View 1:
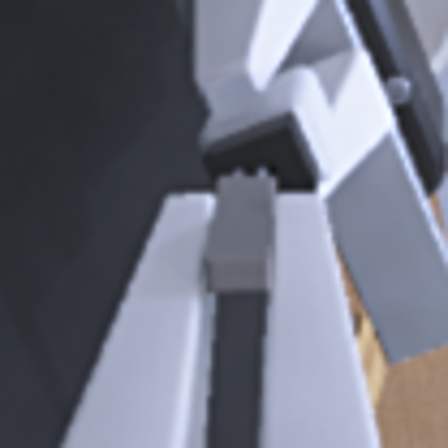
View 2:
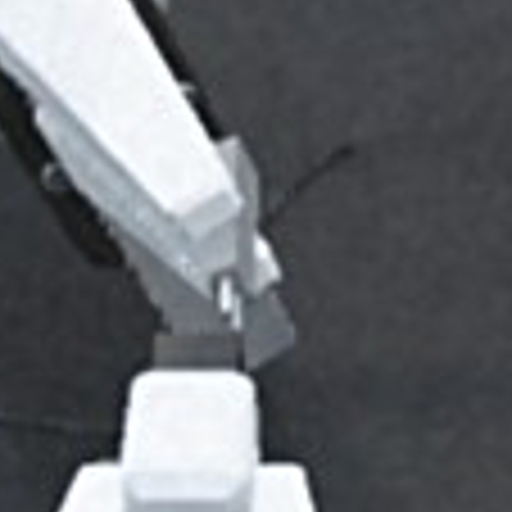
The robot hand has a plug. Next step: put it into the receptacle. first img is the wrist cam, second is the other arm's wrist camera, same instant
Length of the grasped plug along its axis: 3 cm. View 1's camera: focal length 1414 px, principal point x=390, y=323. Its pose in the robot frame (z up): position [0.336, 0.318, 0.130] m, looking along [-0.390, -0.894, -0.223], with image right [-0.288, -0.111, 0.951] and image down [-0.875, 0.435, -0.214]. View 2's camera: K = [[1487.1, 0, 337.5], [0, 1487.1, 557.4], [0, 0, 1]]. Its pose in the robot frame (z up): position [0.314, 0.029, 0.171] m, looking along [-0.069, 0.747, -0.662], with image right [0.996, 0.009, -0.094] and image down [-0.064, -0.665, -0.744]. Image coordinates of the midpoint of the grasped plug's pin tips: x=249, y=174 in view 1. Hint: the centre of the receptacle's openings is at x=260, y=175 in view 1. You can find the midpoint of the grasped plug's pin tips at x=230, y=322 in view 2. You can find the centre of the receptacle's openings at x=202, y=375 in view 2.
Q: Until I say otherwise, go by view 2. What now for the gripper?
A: Swing the plug's tail end 2° right and 4° away from the camera, pivoting on its tip. Turn it 22° counterclockwise, as seen from its tail end. Shift the plug 2.6 mm left and 1.2 mm away from the camera. Then push it straight in.

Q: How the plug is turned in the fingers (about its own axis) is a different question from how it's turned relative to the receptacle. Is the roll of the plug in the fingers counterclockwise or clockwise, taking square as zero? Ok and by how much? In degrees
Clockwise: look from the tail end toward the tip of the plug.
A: Can't tell exactly from this view: somewhere between 21° clockwise and 14° counterclockwise. A closer look or another angle would help.
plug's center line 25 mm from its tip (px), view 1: x=240, y=256
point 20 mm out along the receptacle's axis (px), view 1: x=240, y=235
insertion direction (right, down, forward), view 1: [0.02, -0.41, 0.91]
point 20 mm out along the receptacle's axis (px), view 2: x=213, y=263
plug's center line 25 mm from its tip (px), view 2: x=233, y=182
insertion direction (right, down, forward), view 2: [0.00, 0.73, -0.68]
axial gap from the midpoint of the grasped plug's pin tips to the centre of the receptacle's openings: 8.0 mm
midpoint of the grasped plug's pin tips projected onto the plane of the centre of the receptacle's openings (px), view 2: x=227, y=369
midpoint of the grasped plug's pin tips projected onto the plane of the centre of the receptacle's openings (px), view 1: x=257, y=153

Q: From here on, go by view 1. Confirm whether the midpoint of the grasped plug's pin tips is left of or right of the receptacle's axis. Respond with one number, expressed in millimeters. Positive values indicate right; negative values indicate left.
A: -1.2
